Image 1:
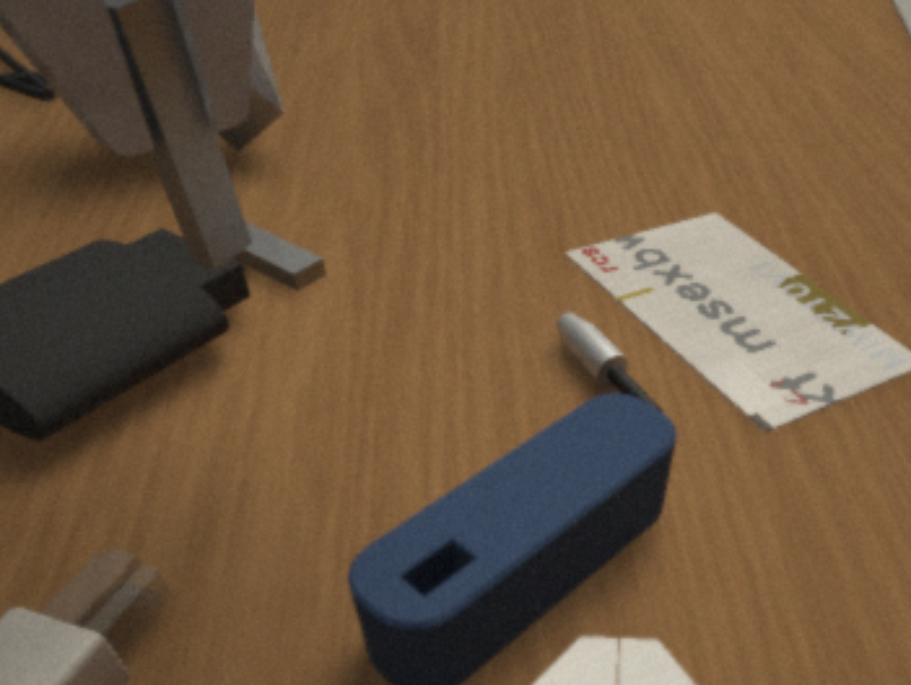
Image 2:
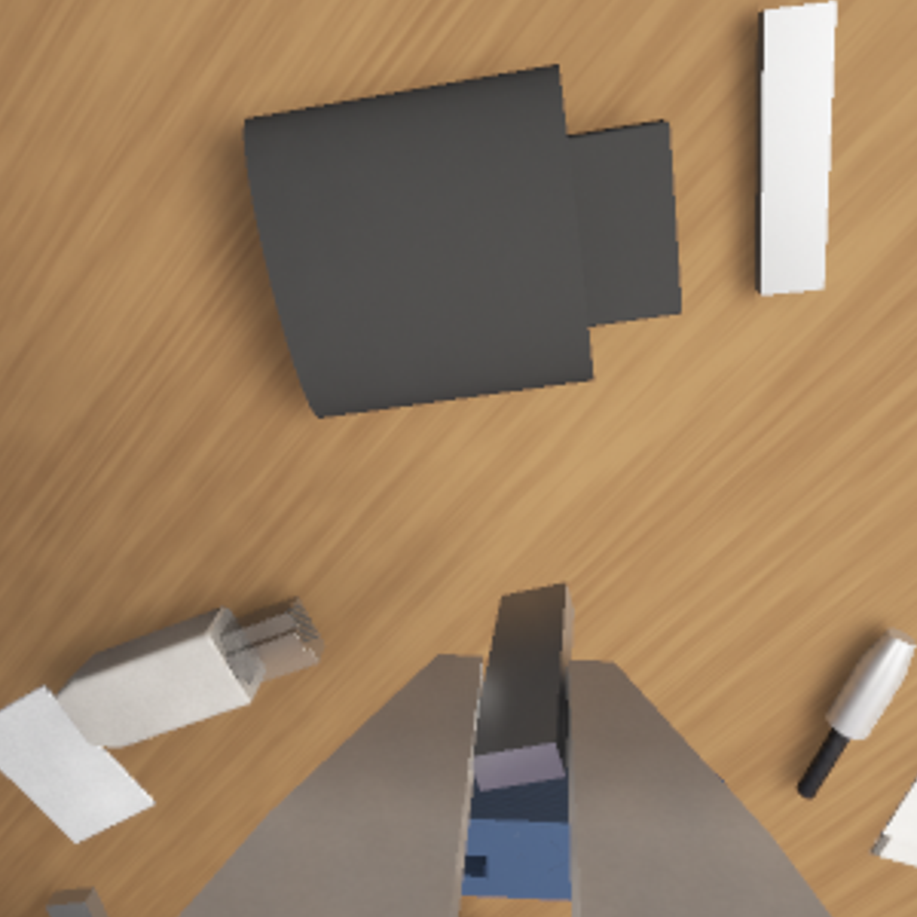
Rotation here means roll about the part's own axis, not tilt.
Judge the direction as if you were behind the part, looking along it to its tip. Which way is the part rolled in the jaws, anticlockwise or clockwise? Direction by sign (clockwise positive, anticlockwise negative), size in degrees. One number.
-17
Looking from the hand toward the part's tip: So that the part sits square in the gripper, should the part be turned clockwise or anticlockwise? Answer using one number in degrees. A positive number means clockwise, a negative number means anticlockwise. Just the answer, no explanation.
17
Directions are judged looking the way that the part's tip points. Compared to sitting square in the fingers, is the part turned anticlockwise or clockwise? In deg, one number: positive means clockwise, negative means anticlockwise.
-17
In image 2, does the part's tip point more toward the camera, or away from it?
Away
